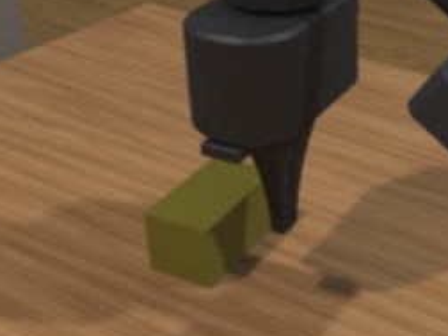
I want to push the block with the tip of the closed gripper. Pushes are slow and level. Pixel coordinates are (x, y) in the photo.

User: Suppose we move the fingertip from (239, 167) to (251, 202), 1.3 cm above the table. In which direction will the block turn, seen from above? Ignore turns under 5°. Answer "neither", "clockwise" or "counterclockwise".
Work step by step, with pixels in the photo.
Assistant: In the photo, it goes mostly down.
The center of mass is at (214, 218). Projected to the push's height, it's at (214, 223).
The push's line passes right of the center of mass.
Pushing down, right of the center of mass, turns it clockwise.
Answer: clockwise
